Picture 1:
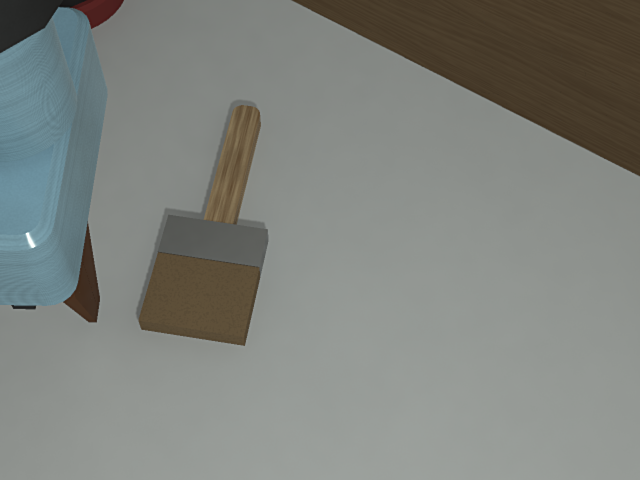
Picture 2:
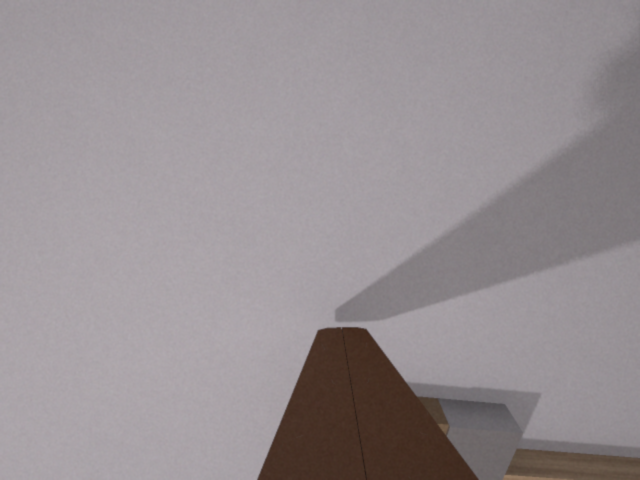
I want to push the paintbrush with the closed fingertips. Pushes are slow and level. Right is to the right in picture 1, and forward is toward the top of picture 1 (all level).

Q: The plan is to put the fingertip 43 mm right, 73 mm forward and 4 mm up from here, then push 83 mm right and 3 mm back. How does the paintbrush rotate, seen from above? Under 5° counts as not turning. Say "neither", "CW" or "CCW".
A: CW
